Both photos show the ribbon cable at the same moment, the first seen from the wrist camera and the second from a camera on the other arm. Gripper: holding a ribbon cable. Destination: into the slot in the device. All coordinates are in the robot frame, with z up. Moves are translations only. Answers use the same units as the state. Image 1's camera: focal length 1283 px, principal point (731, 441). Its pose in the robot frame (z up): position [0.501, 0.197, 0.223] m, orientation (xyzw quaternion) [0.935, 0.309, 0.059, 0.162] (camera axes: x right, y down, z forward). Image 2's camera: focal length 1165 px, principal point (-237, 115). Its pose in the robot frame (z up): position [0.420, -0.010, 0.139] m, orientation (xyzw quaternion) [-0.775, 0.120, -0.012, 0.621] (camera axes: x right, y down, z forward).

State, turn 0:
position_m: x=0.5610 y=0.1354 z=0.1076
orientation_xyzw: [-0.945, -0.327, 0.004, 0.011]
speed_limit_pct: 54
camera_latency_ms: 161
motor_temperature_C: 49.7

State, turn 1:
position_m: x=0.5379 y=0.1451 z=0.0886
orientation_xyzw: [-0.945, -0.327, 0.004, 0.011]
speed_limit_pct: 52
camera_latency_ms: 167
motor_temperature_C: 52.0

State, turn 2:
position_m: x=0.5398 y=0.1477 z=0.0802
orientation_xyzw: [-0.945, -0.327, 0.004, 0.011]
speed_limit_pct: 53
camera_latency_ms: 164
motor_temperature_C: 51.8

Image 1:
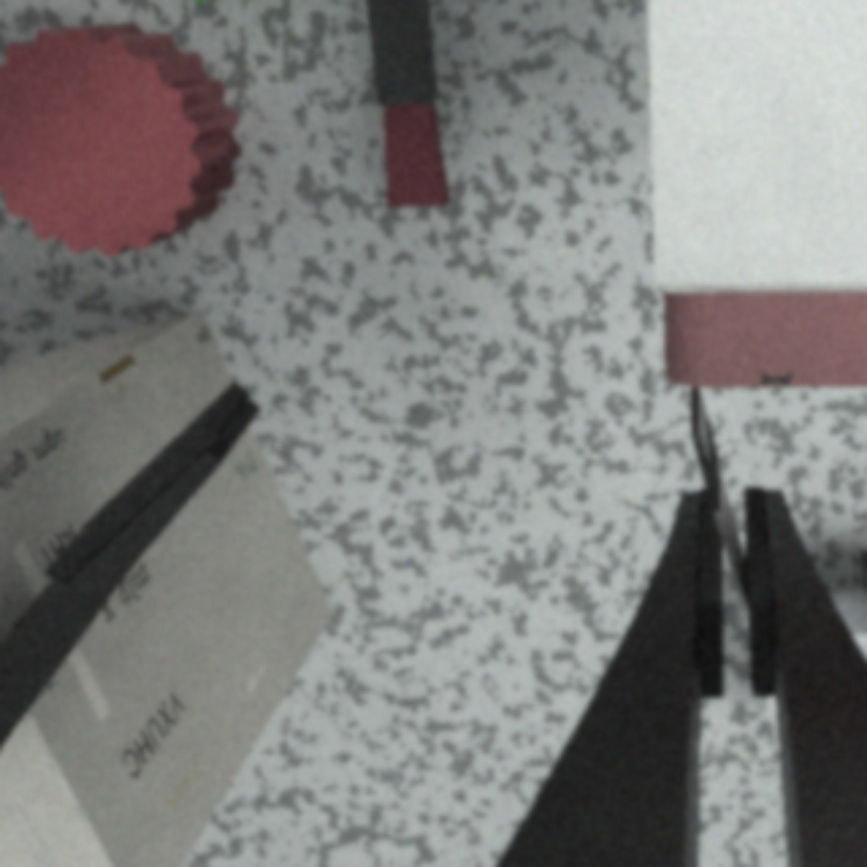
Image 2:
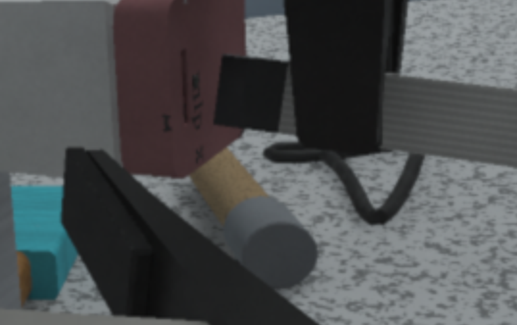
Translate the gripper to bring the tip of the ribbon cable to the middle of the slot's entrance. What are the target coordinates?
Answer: x=0.5385 y=0.1555 z=0.0793
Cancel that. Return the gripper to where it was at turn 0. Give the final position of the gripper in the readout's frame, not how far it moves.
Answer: x=0.5610 y=0.1354 z=0.1076
